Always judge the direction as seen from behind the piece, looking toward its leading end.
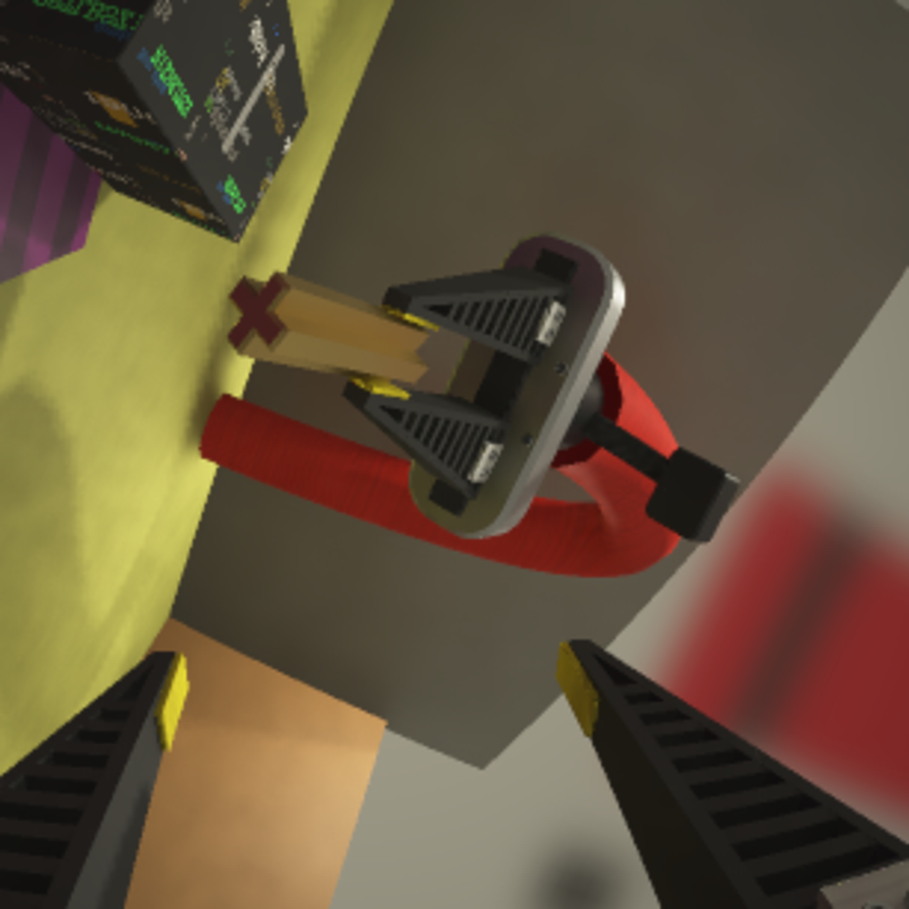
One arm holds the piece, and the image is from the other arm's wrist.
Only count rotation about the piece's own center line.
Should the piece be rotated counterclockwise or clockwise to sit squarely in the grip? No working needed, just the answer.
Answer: Clockwise
